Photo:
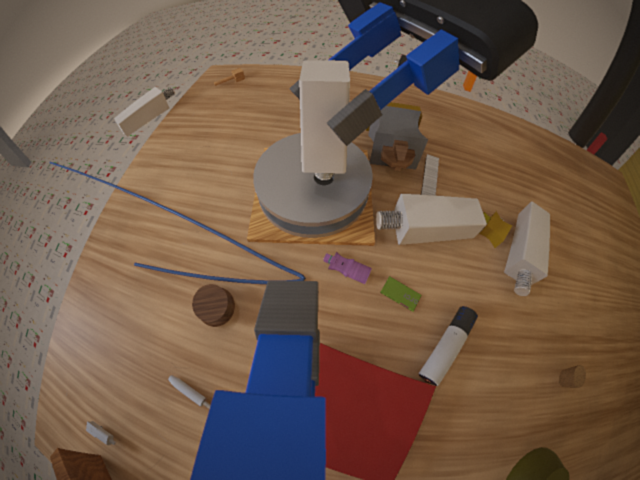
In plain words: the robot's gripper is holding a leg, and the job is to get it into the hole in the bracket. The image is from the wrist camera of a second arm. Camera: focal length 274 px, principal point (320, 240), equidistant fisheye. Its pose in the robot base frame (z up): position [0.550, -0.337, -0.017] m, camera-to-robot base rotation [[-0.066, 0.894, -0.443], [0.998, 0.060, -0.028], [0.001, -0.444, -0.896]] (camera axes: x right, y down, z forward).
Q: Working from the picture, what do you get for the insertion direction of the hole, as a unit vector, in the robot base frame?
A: [0.00, 0.00, -1.00]
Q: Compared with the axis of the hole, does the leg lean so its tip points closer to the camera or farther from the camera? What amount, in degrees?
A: 1° closer
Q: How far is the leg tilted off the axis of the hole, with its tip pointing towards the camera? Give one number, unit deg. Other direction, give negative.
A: 1
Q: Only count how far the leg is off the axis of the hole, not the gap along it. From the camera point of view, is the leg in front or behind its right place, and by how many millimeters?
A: Behind, 2 mm
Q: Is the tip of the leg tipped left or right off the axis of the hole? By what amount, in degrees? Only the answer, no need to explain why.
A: 0°
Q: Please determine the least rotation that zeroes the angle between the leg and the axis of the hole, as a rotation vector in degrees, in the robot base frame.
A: [0, 1, 0]
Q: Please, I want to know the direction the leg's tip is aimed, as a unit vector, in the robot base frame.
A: [0.01, 0.01, -1.00]
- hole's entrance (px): (323, 177)
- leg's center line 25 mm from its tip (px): (324, 152)
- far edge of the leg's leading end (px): (324, 167)
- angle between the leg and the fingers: 59°
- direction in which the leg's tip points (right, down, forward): [0.01, 0.46, 0.89]
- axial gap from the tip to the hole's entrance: 3 mm
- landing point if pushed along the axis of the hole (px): (324, 175)
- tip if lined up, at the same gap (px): (324, 175)
